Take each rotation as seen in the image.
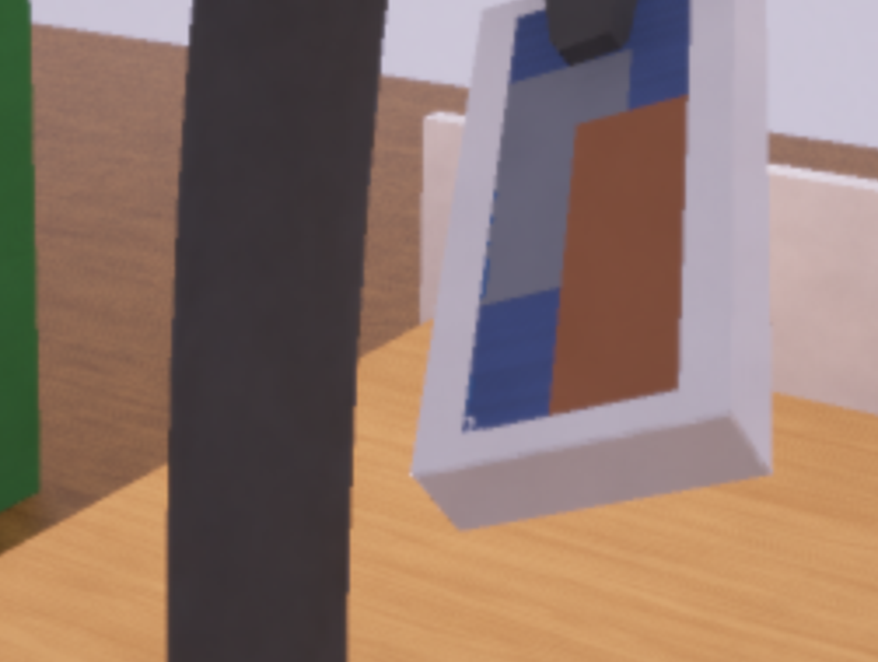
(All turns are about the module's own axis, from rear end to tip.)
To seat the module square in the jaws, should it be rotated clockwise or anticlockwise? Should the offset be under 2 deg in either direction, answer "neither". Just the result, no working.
anticlockwise
